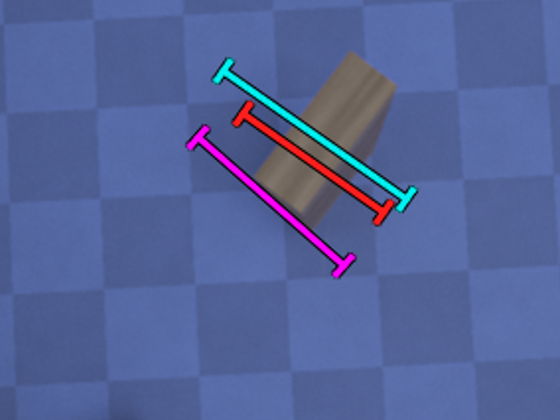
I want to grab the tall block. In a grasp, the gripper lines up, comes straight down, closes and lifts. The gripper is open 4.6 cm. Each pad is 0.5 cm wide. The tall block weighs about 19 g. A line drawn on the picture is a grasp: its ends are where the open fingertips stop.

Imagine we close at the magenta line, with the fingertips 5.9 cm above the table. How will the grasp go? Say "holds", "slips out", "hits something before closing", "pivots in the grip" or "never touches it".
holds
